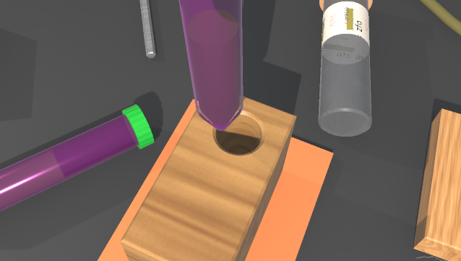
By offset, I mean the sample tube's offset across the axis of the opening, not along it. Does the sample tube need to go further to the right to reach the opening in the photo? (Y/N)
Y
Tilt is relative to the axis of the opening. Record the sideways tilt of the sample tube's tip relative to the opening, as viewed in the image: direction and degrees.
Right, 3.4°
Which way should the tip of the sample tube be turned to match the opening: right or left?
Left
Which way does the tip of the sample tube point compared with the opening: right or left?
Right
